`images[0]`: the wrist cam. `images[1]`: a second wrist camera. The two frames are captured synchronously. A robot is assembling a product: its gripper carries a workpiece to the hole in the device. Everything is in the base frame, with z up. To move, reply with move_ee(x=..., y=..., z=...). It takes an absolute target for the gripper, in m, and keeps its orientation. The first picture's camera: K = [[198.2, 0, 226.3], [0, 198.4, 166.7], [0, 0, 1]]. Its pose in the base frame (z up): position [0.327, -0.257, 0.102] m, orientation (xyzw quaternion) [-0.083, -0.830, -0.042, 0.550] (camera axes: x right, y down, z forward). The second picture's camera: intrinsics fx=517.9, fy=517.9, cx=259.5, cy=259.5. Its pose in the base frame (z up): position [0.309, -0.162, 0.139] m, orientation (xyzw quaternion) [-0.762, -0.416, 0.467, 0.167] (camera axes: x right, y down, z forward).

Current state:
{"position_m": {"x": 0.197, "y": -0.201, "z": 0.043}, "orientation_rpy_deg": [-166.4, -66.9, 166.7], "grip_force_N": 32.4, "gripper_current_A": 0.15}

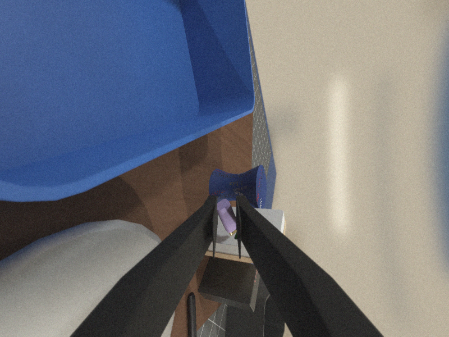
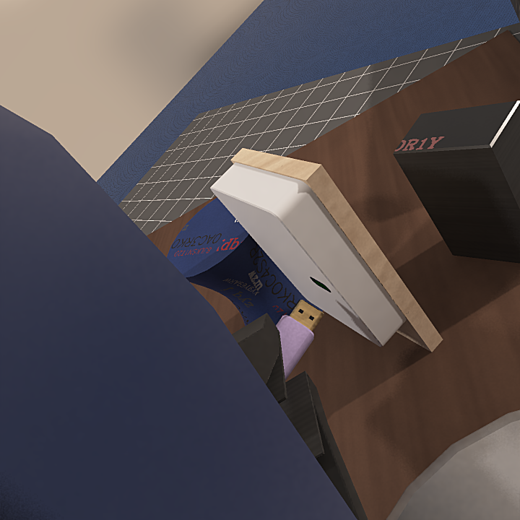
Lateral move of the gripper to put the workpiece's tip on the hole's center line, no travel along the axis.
move_ee(x=0.193, y=-0.202, z=0.043)

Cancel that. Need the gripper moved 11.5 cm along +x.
move_ee(x=0.312, y=-0.201, z=0.043)
